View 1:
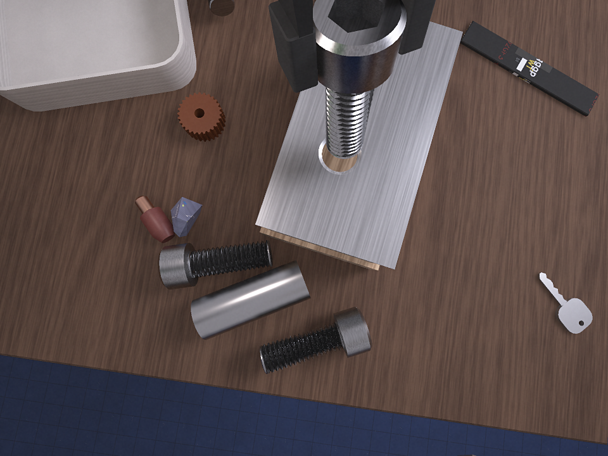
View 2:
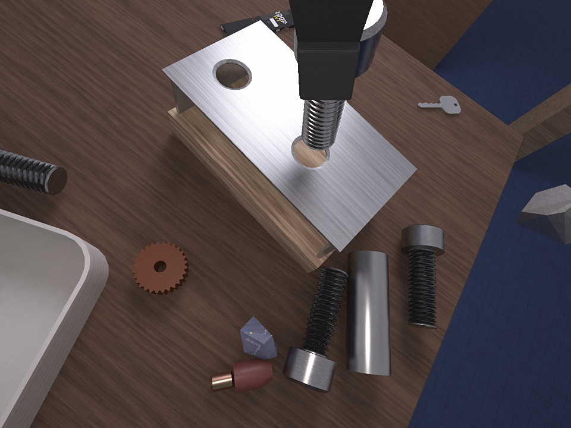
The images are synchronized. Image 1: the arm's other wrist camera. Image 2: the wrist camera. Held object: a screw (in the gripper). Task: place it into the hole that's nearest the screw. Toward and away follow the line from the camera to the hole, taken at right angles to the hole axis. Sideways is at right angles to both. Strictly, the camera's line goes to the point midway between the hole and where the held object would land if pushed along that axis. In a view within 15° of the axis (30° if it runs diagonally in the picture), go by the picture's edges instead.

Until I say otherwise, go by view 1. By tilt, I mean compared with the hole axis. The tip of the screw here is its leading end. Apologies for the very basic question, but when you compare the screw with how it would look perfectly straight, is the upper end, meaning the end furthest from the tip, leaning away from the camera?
Yes

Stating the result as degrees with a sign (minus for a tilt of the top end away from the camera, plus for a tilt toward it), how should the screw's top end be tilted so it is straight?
+8°

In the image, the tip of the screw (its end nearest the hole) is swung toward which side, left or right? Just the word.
right
